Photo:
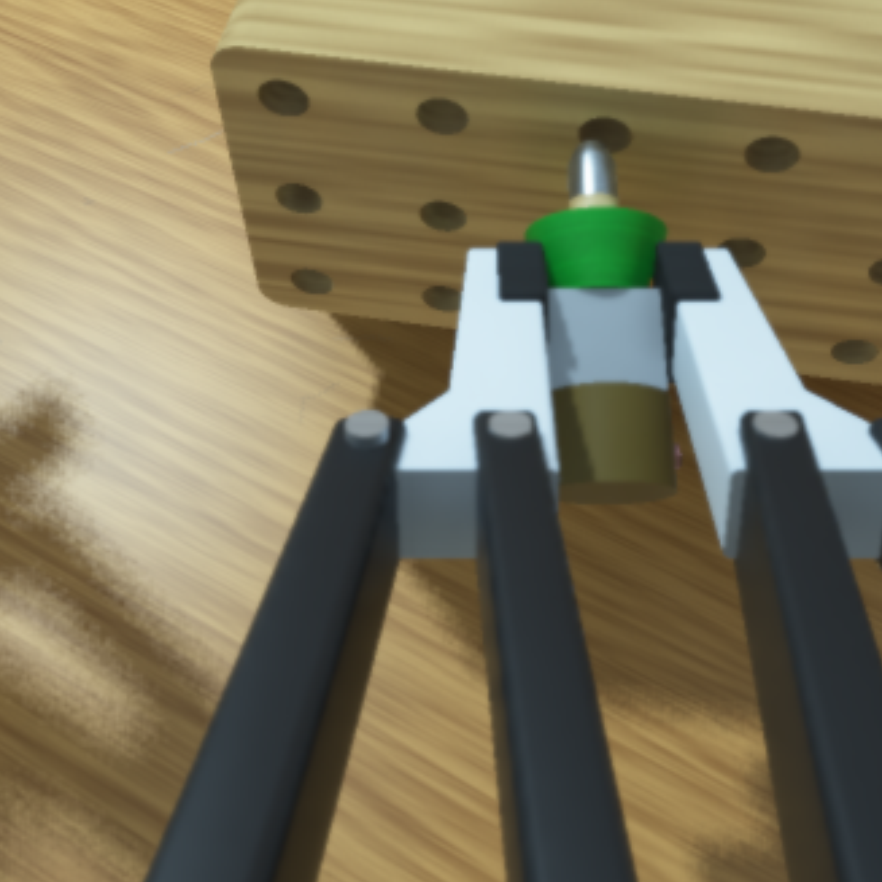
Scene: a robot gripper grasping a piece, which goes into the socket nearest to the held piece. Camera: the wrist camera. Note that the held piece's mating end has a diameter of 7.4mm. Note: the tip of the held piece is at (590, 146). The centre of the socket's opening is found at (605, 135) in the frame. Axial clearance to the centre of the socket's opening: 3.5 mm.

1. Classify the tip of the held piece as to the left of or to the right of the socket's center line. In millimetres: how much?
Left, 2.0 mm

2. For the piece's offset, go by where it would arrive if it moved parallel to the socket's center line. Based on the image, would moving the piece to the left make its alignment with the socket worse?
Yes

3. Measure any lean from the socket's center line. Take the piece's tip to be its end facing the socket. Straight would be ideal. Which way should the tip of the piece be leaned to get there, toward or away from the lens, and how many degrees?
Away from the lens, 15°

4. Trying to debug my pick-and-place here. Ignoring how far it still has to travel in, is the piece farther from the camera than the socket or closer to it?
Closer

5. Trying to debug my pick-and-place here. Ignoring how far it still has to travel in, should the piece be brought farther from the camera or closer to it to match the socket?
Farther

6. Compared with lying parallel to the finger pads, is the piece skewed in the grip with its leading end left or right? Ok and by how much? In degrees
0 degrees

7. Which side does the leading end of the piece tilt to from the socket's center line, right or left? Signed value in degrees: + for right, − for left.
-7

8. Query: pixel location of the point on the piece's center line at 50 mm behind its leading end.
(609, 488)

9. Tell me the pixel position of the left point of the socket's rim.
(578, 133)

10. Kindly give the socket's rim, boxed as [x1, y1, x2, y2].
[578, 117, 632, 153]

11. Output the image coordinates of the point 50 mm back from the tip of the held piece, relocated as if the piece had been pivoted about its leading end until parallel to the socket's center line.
(562, 451)

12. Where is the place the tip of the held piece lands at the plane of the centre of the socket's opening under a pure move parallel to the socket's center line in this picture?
(592, 129)

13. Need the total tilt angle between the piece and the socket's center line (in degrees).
17 degrees
